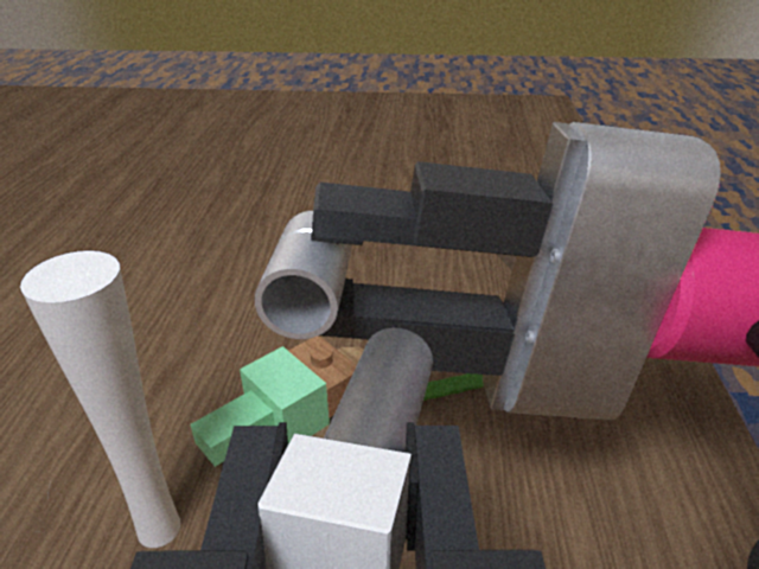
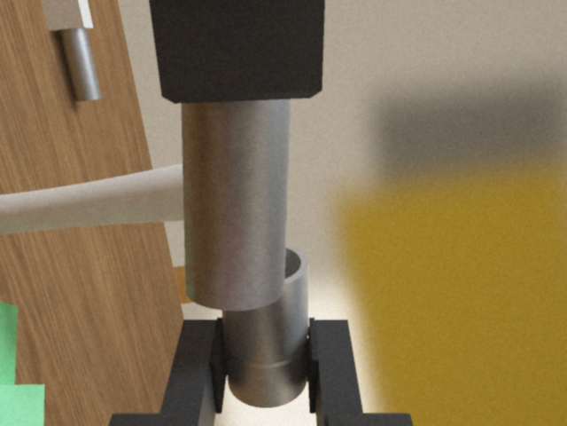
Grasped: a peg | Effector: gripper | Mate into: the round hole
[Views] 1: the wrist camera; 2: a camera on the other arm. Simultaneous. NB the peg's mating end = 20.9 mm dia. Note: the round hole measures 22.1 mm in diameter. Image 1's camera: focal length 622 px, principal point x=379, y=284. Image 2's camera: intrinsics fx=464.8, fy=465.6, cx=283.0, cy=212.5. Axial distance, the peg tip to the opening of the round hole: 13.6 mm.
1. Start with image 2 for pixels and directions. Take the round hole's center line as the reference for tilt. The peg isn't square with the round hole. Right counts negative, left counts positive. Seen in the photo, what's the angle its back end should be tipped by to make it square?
3°

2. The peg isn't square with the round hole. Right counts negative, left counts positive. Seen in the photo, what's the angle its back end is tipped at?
-3°

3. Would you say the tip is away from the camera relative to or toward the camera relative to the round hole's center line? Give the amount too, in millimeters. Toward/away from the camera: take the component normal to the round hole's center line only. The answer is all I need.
Toward, 34 mm
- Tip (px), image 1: x=398, y=357
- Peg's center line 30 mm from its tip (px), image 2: x=236, y=146
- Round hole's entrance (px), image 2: x=263, y=262
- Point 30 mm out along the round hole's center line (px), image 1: x=275, y=364
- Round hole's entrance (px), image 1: x=295, y=305
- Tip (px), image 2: x=235, y=288

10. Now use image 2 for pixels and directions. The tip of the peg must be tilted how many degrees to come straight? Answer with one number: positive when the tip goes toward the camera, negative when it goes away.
-9°

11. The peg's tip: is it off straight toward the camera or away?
Toward, by 9°.
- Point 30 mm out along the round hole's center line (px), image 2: x=259, y=164
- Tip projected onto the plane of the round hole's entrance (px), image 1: x=400, y=331
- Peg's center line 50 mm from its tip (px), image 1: x=356, y=475
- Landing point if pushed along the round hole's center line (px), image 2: x=238, y=339

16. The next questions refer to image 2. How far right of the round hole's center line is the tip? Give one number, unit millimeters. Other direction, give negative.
-7

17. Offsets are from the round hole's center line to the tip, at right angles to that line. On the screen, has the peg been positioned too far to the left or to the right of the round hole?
It has been positioned too far to the left.

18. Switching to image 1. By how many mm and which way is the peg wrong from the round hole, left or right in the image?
34 mm right

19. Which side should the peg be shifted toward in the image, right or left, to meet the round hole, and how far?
Left, 34 mm

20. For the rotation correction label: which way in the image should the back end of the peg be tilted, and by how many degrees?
Right, 9°
